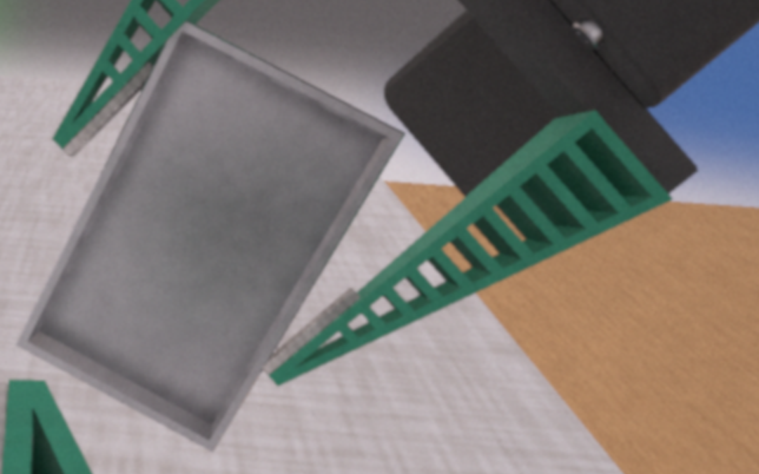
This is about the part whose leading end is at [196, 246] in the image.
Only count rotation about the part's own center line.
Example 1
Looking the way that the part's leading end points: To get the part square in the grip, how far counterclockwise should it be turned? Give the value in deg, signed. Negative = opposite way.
+19
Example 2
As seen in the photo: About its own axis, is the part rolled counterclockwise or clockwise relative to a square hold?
Counterclockwise
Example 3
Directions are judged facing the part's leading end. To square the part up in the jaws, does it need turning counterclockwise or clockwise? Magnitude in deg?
19° clockwise
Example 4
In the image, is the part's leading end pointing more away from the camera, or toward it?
Toward
